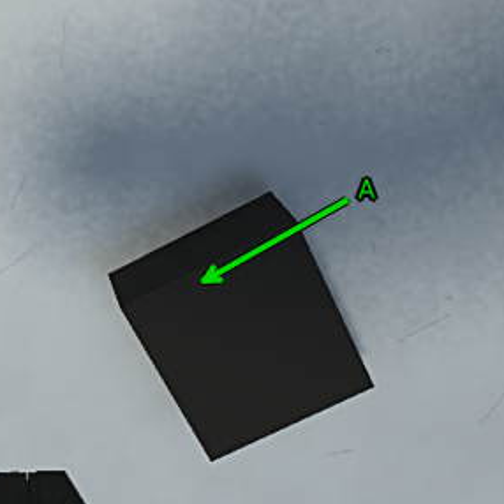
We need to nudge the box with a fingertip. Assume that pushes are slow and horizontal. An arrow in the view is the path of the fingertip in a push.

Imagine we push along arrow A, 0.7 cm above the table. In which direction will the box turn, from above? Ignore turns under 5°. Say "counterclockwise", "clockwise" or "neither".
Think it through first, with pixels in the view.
The push goes from (345, 200) to (204, 280).
In the view, it goes mostly left.
The center of mass is at (240, 330). Projected to the push's height, it's at (235, 321).
The push's line passes above the center of mass.
Pushing left, above the center of mass, turns it counterclockwise.
Answer: counterclockwise
